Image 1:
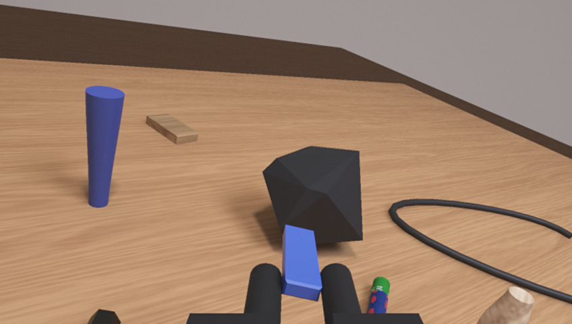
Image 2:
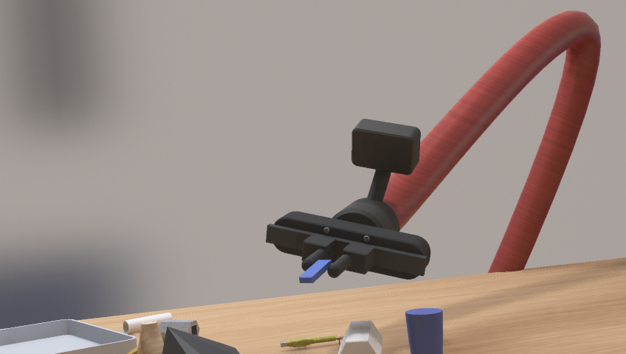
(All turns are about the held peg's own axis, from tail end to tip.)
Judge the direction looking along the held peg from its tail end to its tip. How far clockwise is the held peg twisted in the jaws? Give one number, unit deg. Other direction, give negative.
14

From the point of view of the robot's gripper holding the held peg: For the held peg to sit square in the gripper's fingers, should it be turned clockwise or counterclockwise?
counterclockwise

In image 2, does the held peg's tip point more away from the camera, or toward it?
toward

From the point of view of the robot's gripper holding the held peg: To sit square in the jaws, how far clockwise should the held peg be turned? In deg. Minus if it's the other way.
-14
